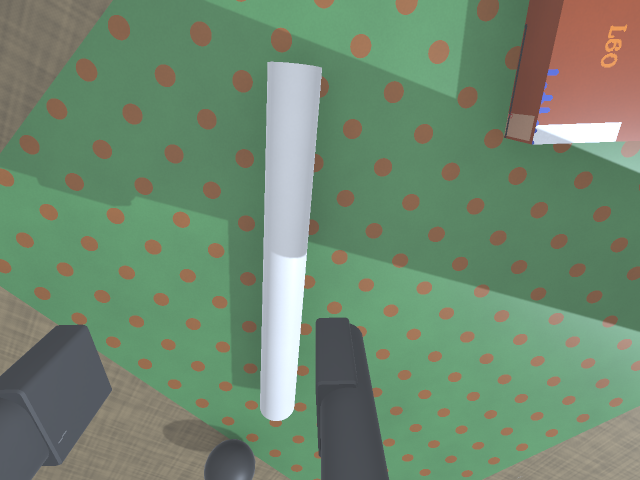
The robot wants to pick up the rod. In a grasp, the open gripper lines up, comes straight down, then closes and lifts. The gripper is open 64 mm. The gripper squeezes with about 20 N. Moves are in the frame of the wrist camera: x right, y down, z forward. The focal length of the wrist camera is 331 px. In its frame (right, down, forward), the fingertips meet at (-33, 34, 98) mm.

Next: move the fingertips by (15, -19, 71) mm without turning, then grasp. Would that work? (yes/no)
yes

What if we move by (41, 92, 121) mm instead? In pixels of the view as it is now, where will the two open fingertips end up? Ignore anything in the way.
(283, 432) and (380, 429)

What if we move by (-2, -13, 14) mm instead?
(122, 305) and (311, 299)
